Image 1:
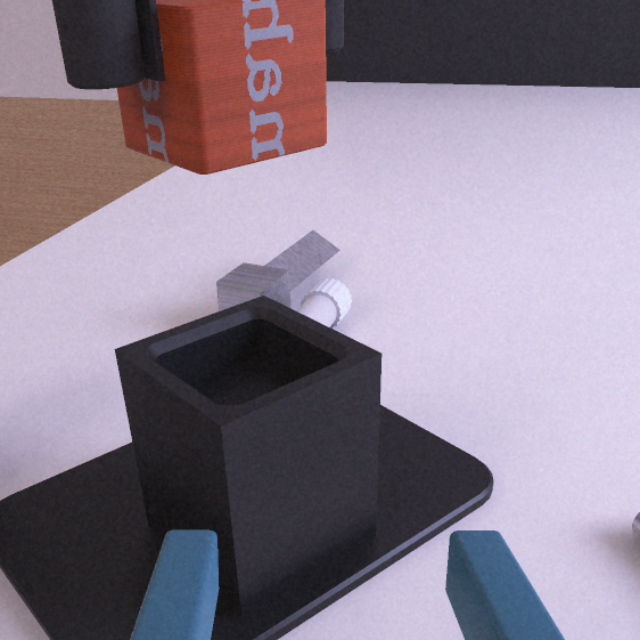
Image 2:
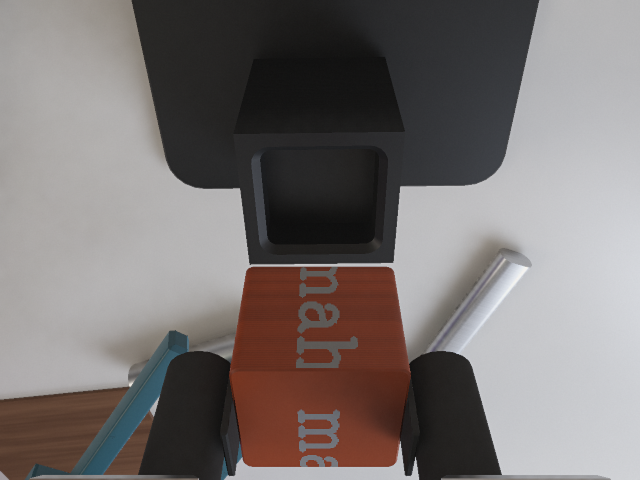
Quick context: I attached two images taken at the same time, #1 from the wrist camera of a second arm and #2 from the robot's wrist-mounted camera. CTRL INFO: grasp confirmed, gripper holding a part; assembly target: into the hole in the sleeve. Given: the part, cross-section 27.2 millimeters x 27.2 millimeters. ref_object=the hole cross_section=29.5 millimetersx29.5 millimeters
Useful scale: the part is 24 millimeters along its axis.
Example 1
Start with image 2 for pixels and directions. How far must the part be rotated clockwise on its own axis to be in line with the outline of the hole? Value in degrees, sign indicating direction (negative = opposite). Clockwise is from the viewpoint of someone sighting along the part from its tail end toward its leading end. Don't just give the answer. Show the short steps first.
Across its leading end, its midline runs from (250, 317) to (389, 317)
Matched to the hole, that would run from (251, 318) to (389, 317)
So it's rolled about 1° clockwise
Answer: -1
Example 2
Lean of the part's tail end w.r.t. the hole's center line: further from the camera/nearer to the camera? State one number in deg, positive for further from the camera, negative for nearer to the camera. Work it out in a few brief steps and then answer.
If it were straight, the part would be seen about 46° from end-on
It's seen about 46° from end-on
Its tail end leans 46 - 46 = 0°
Answer: 0
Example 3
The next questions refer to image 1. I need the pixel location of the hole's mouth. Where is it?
(245, 351)
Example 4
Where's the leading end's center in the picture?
(225, 146)
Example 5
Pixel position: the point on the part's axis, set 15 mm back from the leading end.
(217, 54)
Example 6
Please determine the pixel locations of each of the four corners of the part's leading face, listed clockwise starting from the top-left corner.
(122, 147), (243, 122), (331, 144), (201, 176)
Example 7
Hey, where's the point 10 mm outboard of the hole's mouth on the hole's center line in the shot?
(241, 307)
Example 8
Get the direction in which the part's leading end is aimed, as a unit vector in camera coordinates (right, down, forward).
[0.04, 0.82, 0.57]
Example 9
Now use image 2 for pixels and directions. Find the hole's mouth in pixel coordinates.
(320, 204)
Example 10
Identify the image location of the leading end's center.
(320, 317)
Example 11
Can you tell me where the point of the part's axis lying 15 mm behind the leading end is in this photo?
(320, 379)
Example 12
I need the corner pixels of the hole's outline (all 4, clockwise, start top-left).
(258, 154), (380, 152), (374, 248), (267, 249)
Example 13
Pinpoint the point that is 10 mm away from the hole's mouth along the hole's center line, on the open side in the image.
(320, 227)
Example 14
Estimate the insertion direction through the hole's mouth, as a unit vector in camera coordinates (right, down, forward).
[0.00, -0.61, 0.79]
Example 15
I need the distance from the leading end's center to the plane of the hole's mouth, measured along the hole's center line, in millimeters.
41.3 mm
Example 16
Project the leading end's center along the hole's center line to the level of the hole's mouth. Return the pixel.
(320, 200)
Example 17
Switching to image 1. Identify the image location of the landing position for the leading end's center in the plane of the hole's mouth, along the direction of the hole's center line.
(242, 349)
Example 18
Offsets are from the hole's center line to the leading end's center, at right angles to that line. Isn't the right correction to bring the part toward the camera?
Yes
